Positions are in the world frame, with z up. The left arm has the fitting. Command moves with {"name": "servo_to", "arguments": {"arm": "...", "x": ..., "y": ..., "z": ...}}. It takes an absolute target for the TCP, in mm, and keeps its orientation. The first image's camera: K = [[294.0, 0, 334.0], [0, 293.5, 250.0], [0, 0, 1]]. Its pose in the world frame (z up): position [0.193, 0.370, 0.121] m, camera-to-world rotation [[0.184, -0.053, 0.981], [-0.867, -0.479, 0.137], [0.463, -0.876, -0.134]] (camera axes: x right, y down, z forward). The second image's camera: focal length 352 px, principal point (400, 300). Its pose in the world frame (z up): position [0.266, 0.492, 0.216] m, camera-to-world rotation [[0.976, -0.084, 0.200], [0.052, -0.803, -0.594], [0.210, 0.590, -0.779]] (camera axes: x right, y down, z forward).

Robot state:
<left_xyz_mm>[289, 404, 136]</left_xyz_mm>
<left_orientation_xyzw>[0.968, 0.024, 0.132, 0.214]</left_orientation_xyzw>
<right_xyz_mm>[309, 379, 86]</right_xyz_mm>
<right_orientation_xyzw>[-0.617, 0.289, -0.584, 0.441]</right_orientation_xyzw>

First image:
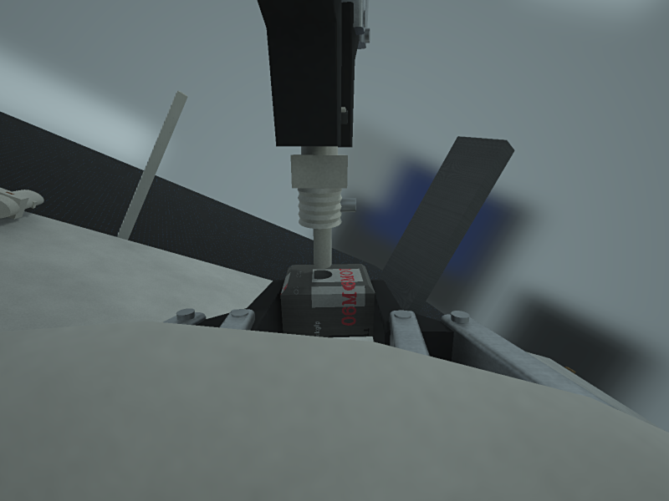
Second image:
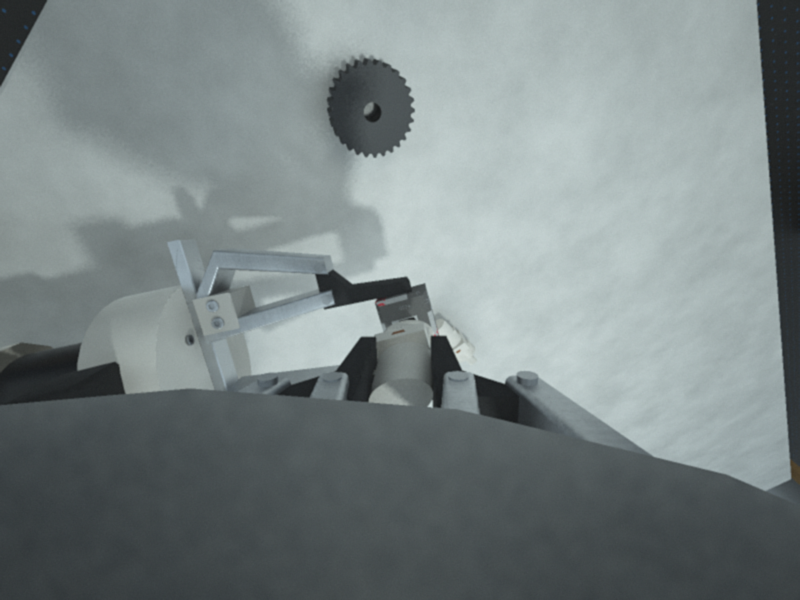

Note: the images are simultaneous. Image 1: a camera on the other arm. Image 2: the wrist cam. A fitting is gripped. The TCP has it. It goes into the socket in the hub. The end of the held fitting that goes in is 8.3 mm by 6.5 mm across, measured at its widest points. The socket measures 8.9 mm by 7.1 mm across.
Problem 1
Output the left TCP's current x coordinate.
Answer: 289
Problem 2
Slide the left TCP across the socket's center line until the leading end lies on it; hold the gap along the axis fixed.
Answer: {"name": "servo_to", "arguments": {"arm": "left", "x": 289, "y": 404, "z": 136}}
